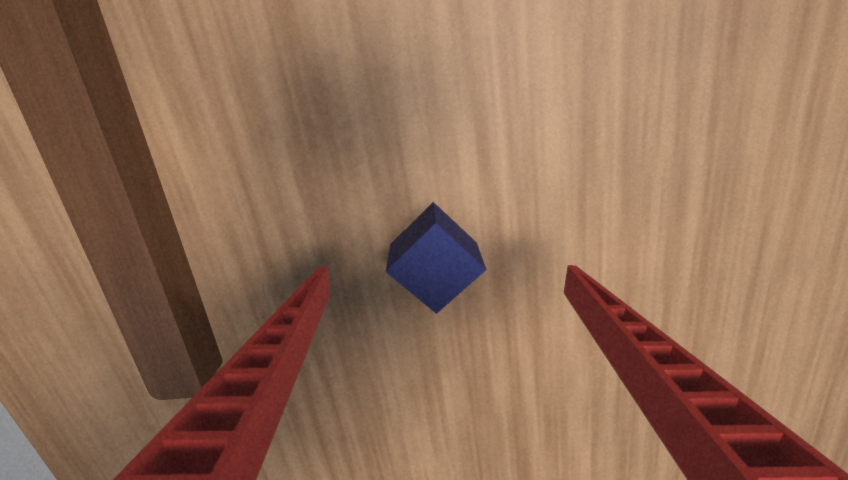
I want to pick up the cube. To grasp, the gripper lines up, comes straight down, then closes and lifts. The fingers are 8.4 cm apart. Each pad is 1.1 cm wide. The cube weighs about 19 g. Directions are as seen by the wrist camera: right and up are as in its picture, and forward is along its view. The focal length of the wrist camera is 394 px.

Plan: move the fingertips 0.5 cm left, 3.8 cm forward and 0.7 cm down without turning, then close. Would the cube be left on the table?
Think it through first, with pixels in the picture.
Open fingertips: (337, 288) and (523, 286)
Their height above the table: 0.6 cm
Way in: clear.
The fingers overlap it by 2.1 cm from their tips.
They meet a corner or a slope.
That's too steep for friction to hold.
Answer: Yes
